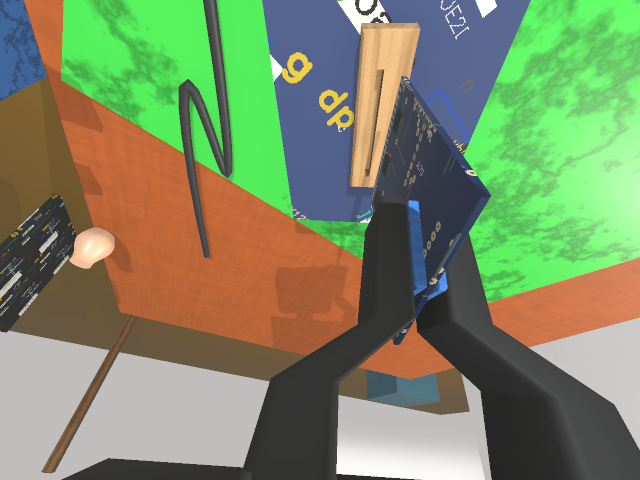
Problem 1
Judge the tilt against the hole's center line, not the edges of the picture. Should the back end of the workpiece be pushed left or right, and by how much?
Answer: Left, 4°

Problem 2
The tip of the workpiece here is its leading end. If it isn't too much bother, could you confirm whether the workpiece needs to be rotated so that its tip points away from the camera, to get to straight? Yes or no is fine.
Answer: No

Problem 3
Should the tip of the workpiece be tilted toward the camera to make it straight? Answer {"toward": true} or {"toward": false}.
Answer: {"toward": true}

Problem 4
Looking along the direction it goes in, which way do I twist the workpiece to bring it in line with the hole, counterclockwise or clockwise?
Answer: Twist it 5° counterclockwise.

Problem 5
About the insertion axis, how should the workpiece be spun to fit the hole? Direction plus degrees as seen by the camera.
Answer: CCW 5°

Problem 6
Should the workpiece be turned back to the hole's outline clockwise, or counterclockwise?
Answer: counterclockwise

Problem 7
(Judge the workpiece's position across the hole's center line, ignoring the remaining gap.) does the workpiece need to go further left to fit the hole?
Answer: yes

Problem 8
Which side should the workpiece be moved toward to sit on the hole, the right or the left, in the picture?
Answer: left

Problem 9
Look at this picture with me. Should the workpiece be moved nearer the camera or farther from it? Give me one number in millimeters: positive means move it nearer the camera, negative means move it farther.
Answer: -3.3 mm
